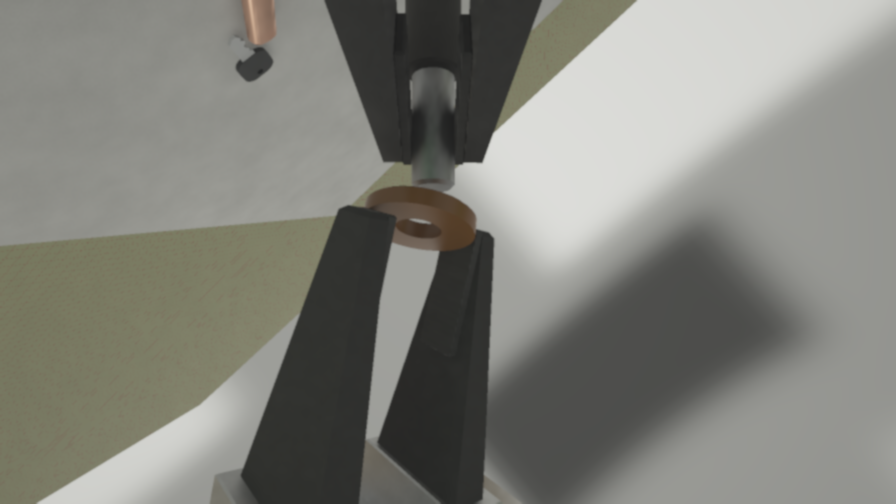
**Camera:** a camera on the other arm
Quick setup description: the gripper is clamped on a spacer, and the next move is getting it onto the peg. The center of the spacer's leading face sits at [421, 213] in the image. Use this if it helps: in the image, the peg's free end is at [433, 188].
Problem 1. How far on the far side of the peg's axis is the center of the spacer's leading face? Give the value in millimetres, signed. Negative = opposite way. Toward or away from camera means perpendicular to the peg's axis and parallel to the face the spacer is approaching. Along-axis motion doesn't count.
-1.1
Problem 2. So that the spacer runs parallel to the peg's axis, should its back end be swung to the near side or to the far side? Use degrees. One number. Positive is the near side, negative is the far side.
-13
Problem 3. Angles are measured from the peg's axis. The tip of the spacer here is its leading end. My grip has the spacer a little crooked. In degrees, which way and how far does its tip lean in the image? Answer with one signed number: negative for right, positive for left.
-9°
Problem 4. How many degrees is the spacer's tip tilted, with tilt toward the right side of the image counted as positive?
9°
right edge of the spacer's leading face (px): [476, 221]
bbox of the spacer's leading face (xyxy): [365, 185, 477, 236]
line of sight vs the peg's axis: 75°
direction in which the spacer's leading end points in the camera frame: [0.14, -0.92, 0.36]
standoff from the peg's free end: 6.5 mm
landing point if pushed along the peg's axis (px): [421, 186]
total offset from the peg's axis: 3.0 mm
